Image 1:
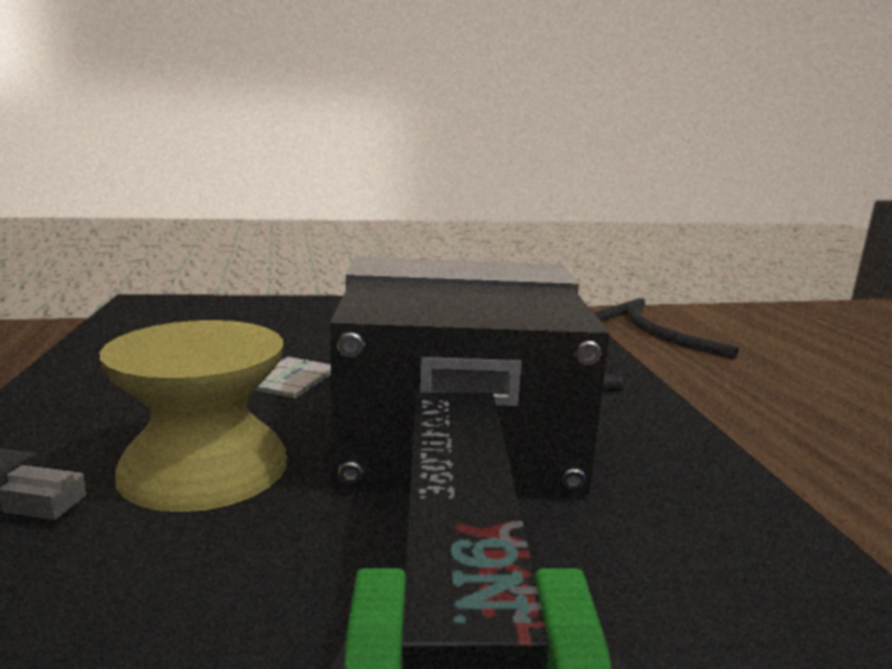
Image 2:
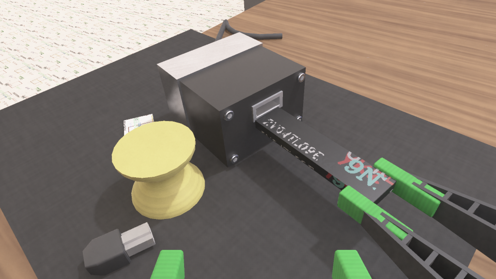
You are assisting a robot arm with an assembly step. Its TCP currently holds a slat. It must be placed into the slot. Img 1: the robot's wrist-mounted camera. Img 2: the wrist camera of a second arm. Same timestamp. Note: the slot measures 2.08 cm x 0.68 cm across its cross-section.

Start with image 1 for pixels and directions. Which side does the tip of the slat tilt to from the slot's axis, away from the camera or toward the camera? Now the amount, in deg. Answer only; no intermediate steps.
0°

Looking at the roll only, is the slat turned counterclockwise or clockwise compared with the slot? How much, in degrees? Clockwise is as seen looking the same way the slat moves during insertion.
Counterclockwise, 2°

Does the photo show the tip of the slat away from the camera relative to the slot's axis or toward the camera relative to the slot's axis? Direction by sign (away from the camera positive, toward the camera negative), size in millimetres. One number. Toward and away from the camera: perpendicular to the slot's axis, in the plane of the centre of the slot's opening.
4.3

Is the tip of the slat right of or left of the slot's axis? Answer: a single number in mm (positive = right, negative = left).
-4.7

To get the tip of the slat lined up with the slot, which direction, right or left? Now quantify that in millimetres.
Right, 4.7 mm
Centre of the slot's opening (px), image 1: [470, 382]
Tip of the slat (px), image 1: [454, 403]
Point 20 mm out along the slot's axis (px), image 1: [474, 414]
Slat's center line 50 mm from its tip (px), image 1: [462, 509]
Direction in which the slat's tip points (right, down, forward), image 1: [-0.02, -0.31, 0.95]
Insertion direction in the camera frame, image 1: [-0.02, -0.31, 0.95]
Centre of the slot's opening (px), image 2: [268, 106]
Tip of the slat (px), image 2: [266, 117]
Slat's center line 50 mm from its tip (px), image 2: [324, 156]
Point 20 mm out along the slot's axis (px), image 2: [289, 120]
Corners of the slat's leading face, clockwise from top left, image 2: [254, 120], [277, 106], [278, 114], [255, 127]
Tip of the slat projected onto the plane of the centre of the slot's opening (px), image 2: [264, 115]
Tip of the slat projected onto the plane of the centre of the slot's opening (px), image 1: [454, 399]

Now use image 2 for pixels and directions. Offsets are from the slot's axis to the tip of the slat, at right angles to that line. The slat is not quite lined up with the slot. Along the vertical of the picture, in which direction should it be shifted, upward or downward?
Upward

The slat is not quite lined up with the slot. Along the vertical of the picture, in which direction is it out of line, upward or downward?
Downward
